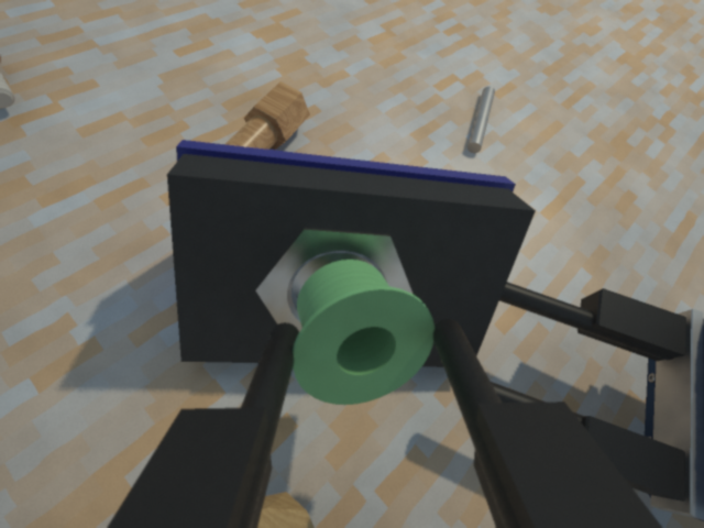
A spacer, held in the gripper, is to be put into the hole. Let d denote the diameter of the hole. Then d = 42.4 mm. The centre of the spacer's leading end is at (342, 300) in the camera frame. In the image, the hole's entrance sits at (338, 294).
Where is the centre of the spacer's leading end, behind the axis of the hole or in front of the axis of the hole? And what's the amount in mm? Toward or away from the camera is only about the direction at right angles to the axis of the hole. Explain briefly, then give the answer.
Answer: Leading end at (342, 300), hole at (338, 294)
Gap along the axis ≈ 11.7 mm
Pushed straight in, it lands at (340, 284)
Its miss has a component of 9.8 px toward the viewer
Scale that way ≈ 1.79 px/mm
Offset = 9.8 / 1.79 = 5.5 mm
=> 5.5 mm in front
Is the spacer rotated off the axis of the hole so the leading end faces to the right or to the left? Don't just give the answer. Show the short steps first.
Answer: Leading end at (342, 300)
30 mm back along its center line: (364, 346)
If it were straight, that would be at (351, 349)
The difference has a component of 13.5 px to the right
At about 2.74 px/mm, that's 13.5 / 2.74 = 4.9 mm
Its rear end leans asin(4.9 / 30) = 9° that way, so its leading end points to the left
=> Left
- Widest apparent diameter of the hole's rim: 92 px
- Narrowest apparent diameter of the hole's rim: 74 px
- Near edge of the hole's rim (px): (331, 255)
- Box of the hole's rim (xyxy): [291, 255, 383, 330]
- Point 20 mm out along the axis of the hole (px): (342, 323)
